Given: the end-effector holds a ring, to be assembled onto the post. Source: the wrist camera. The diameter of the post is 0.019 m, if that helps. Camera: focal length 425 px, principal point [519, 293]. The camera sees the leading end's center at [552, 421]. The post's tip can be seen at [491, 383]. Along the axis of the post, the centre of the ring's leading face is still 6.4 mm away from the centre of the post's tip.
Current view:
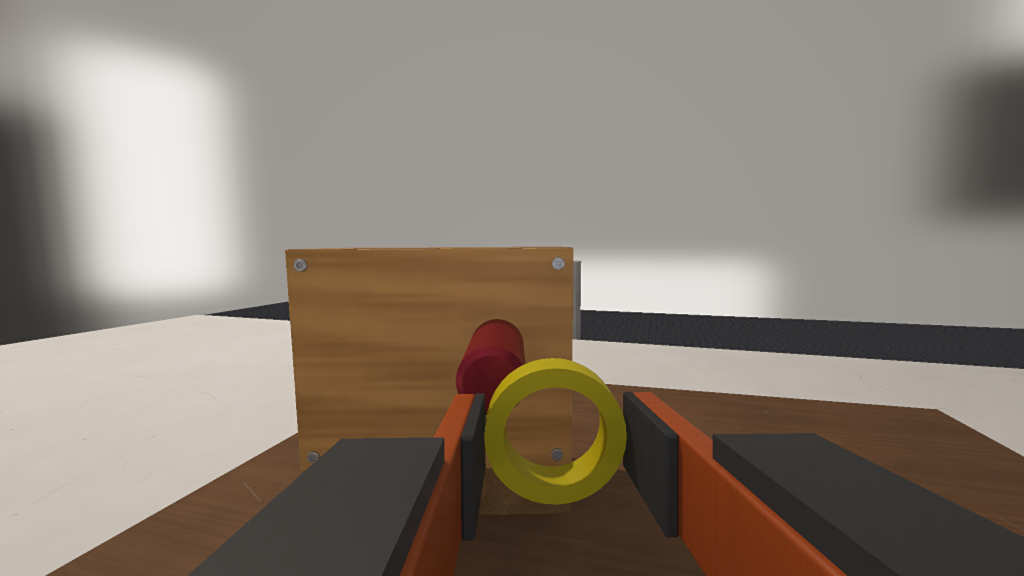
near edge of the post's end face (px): [489, 355]
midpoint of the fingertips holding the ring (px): [554, 429]
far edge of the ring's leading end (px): [554, 482]
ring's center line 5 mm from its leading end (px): [553, 430]
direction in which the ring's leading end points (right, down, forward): [-0.01, -0.11, 0.99]
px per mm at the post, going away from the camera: 3.7
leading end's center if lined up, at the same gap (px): [489, 392]
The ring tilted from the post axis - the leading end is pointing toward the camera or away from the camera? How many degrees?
0°
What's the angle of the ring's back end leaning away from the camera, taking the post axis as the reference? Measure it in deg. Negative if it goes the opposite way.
0
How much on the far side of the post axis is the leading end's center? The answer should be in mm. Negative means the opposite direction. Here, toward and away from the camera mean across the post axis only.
8.3
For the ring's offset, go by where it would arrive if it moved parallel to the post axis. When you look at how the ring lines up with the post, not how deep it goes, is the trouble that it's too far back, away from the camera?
Yes
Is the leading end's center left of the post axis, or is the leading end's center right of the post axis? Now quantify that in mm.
right, 15.1 mm
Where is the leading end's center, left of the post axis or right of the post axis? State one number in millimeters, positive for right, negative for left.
15.1
